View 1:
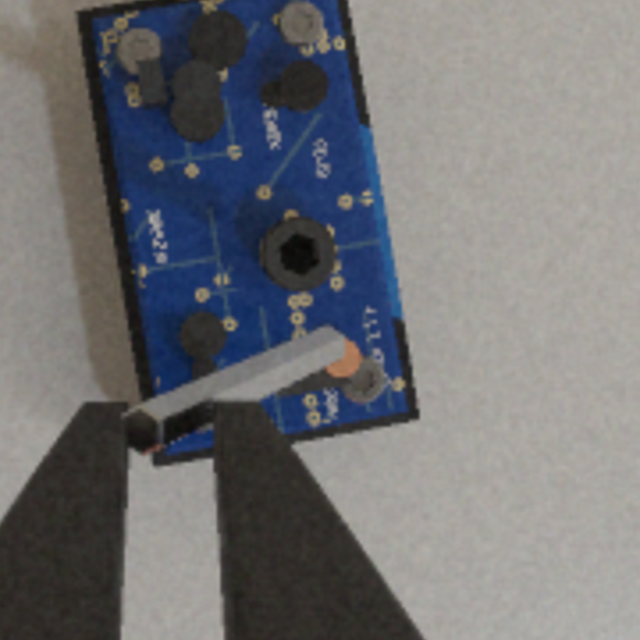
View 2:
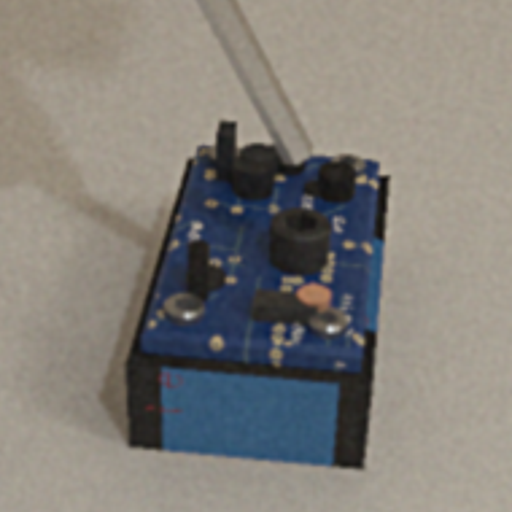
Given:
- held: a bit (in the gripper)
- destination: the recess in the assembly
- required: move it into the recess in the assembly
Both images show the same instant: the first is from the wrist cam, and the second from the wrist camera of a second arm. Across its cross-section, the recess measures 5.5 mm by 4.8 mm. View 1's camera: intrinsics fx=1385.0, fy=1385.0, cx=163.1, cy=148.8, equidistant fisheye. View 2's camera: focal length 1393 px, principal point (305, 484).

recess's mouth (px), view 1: (299, 254)
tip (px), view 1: (328, 345)
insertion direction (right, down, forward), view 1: [0.00, 0.06, 1.00]
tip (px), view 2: (300, 157)
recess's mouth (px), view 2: (300, 222)
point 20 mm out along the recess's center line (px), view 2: (307, 101)
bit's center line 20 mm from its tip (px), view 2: (233, 31)
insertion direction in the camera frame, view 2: [-0.05, 0.74, 0.67]
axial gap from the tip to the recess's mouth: 16.6 mm
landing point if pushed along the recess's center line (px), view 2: (294, 258)
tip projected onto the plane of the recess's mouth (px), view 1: (313, 334)

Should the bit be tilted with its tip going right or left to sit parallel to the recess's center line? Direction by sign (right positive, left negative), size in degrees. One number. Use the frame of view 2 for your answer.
-29

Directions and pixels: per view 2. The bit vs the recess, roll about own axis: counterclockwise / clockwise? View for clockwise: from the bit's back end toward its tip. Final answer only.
clockwise

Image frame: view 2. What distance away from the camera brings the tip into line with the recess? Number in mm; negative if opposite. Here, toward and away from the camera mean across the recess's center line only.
10.1

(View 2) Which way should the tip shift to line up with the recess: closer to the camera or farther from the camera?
farther
